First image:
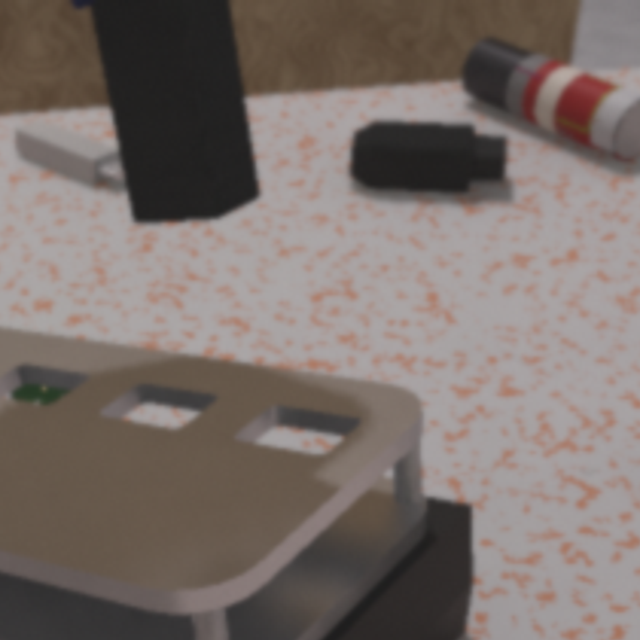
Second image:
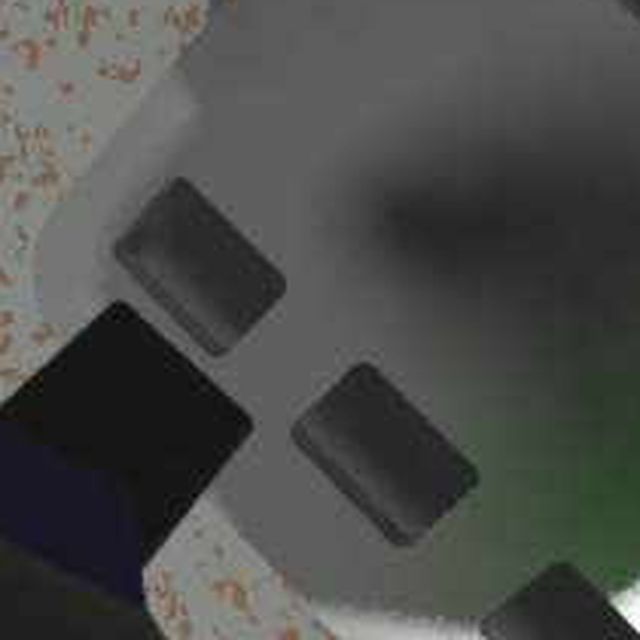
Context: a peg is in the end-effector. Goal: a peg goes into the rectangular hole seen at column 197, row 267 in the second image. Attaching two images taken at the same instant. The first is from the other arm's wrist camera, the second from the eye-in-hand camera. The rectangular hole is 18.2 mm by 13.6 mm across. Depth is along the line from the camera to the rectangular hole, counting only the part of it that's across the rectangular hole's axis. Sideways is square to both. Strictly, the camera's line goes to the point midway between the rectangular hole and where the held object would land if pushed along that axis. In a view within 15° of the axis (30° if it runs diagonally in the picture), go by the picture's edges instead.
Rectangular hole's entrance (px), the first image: (297, 429)
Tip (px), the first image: (197, 212)
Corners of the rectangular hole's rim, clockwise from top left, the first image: (230, 438), (273, 404), (366, 419), (324, 455)
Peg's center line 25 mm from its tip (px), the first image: (165, 38)
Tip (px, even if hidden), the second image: (151, 398)
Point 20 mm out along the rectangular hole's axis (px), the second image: (119, 310)
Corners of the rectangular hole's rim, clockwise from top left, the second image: (178, 169), (293, 284), (216, 364), (107, 251)
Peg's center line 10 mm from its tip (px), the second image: (107, 445)
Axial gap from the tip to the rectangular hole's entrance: 37.9 mm
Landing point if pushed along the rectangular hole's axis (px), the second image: (298, 301)
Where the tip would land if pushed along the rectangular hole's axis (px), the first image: (225, 434)
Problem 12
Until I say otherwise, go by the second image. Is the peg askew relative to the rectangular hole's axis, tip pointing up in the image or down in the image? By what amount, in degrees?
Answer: Up, 8°
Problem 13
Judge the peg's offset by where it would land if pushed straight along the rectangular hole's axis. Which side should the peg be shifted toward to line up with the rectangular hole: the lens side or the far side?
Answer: the far side
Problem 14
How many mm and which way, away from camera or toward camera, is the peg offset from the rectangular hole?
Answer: 8.4 mm toward the camera.
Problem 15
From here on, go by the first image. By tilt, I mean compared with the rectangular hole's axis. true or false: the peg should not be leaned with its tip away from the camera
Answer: false
